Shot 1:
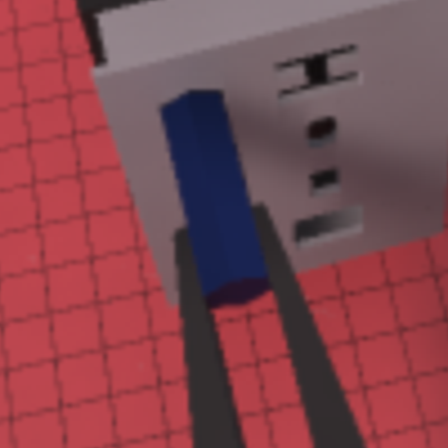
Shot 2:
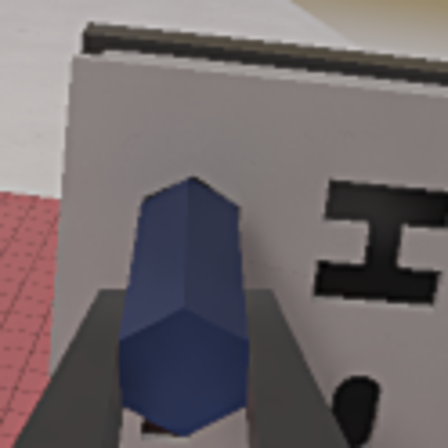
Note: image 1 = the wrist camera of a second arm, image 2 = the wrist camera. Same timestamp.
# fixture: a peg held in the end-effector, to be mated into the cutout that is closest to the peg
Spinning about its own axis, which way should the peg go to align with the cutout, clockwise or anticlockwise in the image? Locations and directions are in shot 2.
It should go clockwise.
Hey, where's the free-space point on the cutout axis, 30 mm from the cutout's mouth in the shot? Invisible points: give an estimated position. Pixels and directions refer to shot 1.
(223, 228)
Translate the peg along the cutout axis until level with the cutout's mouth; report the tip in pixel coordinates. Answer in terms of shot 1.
(193, 107)
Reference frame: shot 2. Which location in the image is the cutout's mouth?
(188, 229)
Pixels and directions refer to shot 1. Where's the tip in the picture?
(193, 108)
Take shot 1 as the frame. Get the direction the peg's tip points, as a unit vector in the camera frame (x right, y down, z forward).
[-0.27, -0.80, 0.53]
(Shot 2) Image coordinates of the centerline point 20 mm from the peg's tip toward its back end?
(186, 284)
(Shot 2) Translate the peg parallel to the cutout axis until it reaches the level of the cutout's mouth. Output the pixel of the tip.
(188, 229)
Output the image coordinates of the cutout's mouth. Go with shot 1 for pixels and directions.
(193, 107)
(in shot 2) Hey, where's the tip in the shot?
(188, 230)
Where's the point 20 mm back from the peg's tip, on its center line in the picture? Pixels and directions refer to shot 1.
(213, 187)
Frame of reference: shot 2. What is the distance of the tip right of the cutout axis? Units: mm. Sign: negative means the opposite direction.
0
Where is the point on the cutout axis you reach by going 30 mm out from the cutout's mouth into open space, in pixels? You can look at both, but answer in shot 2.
(186, 316)
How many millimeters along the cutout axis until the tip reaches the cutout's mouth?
0 mm
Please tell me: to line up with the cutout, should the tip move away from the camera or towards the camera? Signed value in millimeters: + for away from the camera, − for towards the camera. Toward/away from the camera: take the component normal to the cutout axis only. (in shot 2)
0
